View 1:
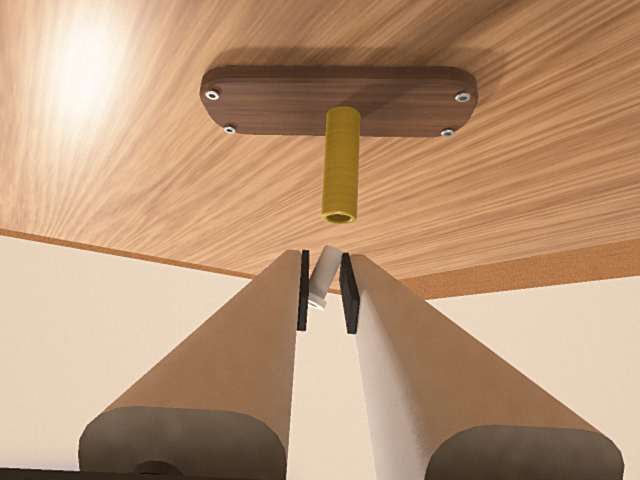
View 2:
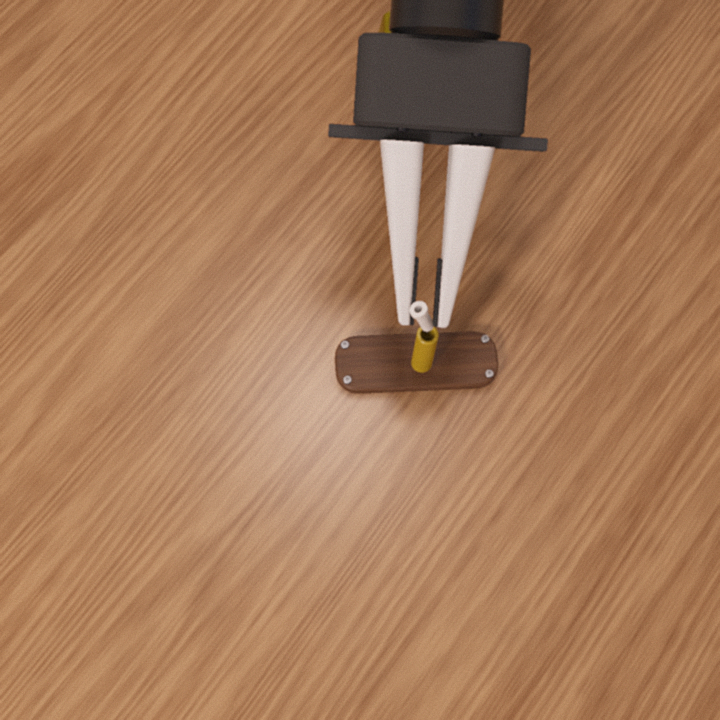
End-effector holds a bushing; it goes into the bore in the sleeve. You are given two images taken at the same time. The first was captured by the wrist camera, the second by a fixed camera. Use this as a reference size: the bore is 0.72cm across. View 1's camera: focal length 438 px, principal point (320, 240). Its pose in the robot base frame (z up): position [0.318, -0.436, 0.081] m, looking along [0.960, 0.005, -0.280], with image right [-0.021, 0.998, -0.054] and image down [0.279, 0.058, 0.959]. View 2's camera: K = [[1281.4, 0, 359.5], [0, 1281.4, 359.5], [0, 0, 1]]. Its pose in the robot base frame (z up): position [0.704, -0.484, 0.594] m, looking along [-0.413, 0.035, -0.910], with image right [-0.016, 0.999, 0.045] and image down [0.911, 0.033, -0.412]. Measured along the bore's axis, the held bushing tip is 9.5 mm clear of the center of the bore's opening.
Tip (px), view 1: (334, 250)
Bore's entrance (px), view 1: (338, 218)
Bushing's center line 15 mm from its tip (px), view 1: (312, 298)
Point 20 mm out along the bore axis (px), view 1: (335, 287)
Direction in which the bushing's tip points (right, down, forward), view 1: [0.40, -0.86, 0.30]
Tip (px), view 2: (427, 325)
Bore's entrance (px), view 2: (427, 334)
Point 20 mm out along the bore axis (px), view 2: (431, 315)
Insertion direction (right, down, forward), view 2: [-0.05, 0.41, 0.91]
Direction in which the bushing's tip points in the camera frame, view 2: [0.31, 0.43, 0.84]
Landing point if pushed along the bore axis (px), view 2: (425, 334)
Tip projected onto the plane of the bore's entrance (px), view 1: (335, 218)
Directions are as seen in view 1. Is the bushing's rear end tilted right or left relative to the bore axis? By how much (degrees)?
Left, 21 degrees
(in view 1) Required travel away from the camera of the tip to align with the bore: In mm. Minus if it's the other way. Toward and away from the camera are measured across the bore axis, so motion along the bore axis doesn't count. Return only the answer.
-0.1
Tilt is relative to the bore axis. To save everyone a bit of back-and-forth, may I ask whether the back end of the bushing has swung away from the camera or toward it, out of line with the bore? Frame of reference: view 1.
Toward
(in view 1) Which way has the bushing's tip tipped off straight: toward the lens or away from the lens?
Away from the lens, by 4°.
